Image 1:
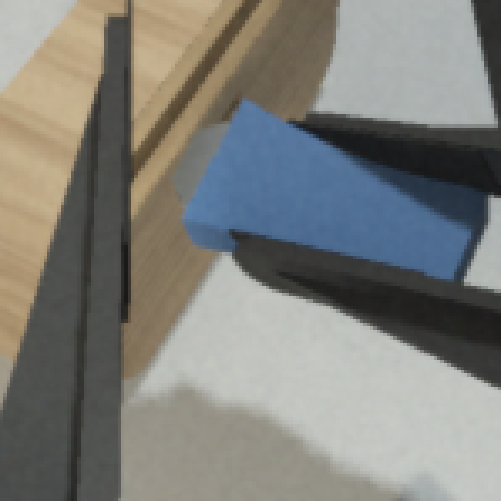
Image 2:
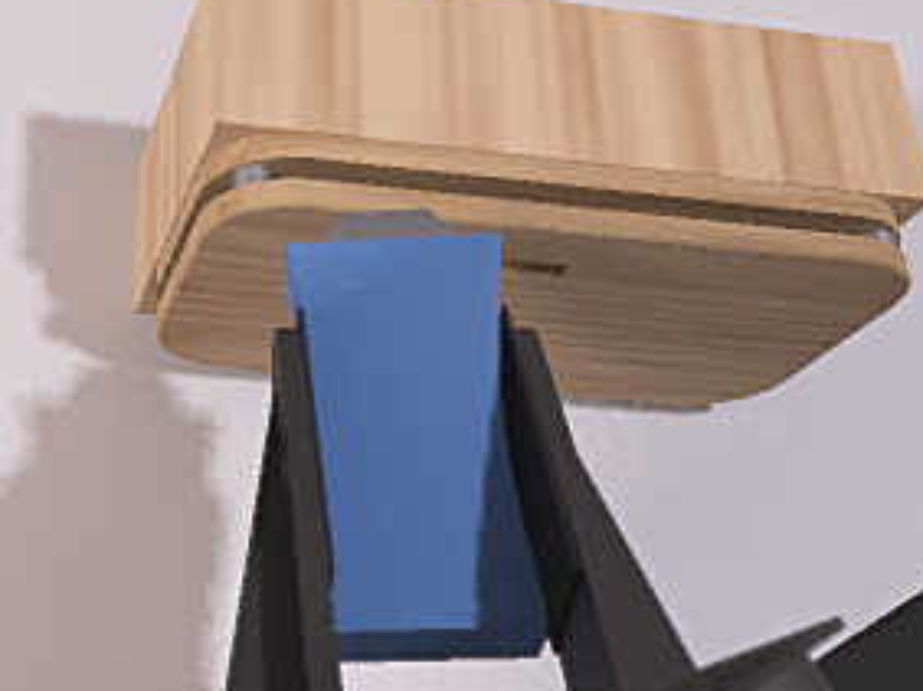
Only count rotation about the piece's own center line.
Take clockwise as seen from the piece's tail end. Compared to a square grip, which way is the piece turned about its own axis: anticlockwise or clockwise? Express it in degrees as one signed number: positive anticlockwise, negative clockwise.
6
